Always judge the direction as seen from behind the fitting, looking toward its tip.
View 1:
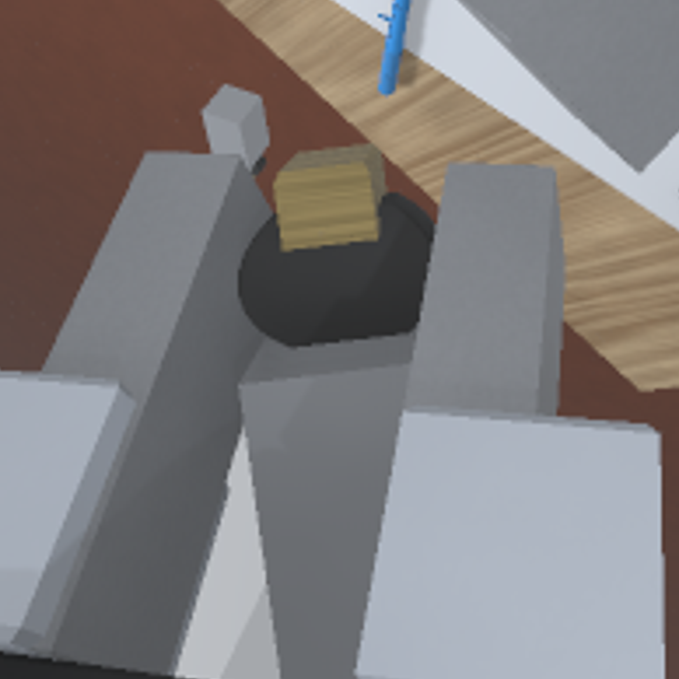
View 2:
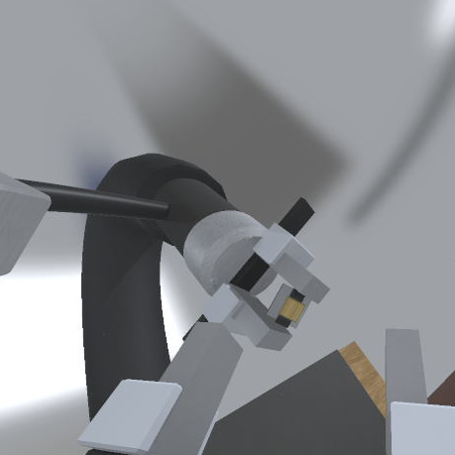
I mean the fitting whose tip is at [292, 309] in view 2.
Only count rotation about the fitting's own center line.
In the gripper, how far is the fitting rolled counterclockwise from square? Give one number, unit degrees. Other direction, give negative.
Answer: -10
